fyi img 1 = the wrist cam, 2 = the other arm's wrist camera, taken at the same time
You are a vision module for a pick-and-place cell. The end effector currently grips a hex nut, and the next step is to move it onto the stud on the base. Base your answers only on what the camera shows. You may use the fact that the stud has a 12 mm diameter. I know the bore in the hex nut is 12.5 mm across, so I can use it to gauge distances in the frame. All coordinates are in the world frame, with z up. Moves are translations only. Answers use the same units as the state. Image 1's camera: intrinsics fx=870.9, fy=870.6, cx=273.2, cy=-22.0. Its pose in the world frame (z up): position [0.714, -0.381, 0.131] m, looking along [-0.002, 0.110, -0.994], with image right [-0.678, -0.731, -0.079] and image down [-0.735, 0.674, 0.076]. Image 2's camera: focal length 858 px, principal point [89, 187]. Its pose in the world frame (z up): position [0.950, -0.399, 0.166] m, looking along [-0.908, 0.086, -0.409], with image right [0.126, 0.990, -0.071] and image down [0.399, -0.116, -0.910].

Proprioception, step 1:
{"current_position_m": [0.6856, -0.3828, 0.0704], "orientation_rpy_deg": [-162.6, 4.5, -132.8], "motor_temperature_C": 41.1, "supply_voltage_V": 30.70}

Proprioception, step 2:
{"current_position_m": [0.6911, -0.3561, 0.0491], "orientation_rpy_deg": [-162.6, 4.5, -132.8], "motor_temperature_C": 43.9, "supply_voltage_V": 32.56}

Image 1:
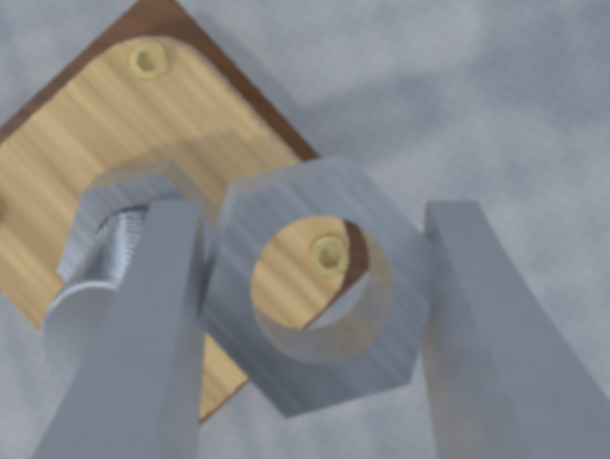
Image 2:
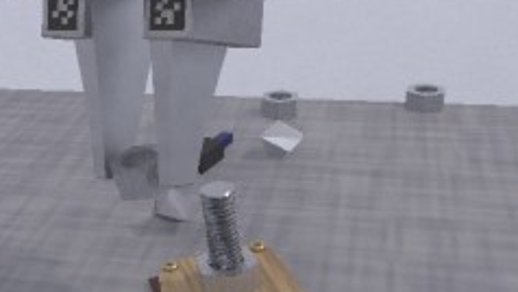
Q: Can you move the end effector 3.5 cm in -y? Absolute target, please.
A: [0.6911, -0.3911, 0.0491]

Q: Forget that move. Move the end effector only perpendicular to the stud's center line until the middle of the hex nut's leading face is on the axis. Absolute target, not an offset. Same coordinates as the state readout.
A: [0.6991, -0.3347, 0.0514]
